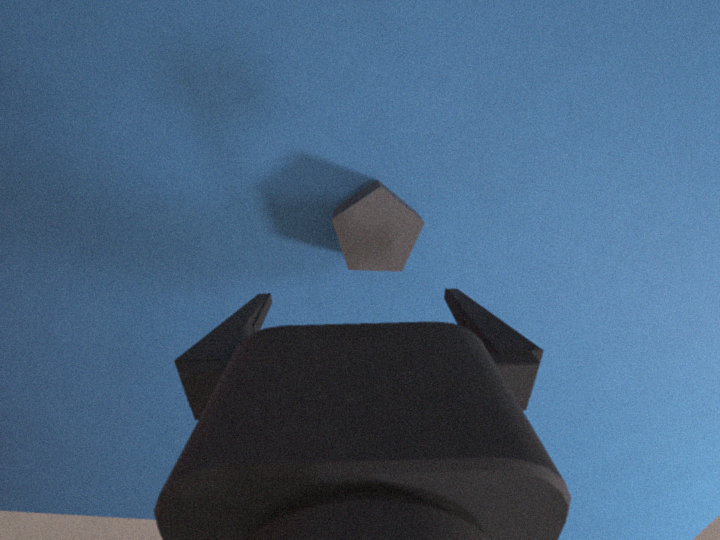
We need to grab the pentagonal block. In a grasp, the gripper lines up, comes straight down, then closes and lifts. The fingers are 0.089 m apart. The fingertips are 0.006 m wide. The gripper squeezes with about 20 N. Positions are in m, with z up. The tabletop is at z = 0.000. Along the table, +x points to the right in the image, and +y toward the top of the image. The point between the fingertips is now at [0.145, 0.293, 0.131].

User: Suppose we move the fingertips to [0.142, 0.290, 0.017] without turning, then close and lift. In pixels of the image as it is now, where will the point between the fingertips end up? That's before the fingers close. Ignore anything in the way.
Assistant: [354, 232]

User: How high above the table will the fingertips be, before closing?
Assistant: 0.017 m

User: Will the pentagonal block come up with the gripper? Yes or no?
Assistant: No

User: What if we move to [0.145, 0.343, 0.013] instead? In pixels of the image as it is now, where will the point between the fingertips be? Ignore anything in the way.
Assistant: [356, 167]

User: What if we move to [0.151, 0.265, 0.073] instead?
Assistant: [366, 289]

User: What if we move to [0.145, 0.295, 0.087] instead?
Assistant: [357, 259]

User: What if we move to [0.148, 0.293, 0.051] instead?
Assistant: [361, 242]
